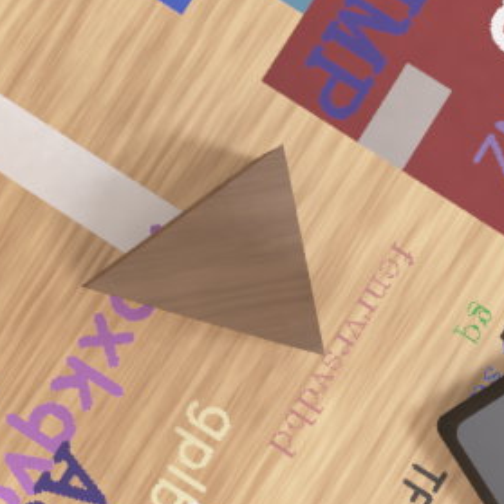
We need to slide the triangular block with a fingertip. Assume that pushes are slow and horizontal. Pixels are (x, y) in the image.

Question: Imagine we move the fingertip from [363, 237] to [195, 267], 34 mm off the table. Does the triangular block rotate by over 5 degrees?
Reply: No
